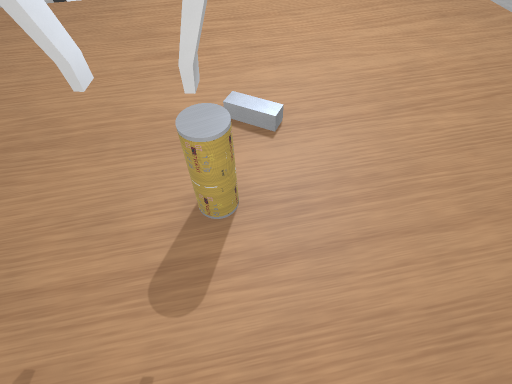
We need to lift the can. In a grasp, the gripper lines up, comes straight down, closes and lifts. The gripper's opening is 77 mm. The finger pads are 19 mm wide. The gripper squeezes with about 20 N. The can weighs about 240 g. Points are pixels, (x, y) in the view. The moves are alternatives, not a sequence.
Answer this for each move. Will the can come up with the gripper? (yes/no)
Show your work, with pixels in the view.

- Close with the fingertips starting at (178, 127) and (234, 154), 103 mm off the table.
Way in: clear.
The fingers overlap it by 31 mm from their tips.
Width at the pads: 53 mm
Once gripped, the pads press on it head-on.
Weight: about 240 g
Center of mass: (212, 167), 2 mm horizontally from the middle of where it's gripped
The pads can hold that.
Answer: yes

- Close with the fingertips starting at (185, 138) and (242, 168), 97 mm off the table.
Way in: clear.
The fingers overlap it by 37 mm from their tips.
Width at the pads: 54 mm
Once gripped, the pads press on it about 5° from head-on.
Weight: about 240 g
Center of mass: (212, 167), 3 mm horizontally from the middle of where it's gripped
The pads can hold that.
Answer: yes

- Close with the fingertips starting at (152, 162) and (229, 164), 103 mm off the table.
Way in: clear.
The fingers overlap it by 31 mm from their tips.
They meet a corner or a slope.
That's too steep for friction to hold.
Answer: no

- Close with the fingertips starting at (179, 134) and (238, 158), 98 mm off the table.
Way in: clear.
The fingers overlap it by 36 mm from their tips.
Width at the pads: 52 mm
Once gripped, the pads press on it head-on.
Weight: about 240 g
Center of mass: (212, 167), 1 mm horizontally from the middle of where it's gripped
The pads can hold that.
Answer: yes

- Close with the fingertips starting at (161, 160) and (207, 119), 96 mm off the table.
Way in: clear.
The fingers overlap it by 38 mm from their tips.
They only catch its edge, so the first finger pushes it aside.
Answer: no

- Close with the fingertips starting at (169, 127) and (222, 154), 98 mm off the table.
Way in: a finger hits the can at (212, 132).
Answer: no

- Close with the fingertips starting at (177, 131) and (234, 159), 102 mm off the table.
Way in: clear.
The fingers overlap it by 32 mm from their tips.
Width at the pads: 53 mm
Once gripped, the pads press on it head-on.
Weight: about 240 g
Center of mass: (212, 167), 2 mm horizontally from the middle of where it's gripped
The pads can hold that.
Answer: yes

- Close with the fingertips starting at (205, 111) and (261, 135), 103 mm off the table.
Way in: clear.
Between the pads: nothing. They close 4 mm to the side of it.
Answer: no
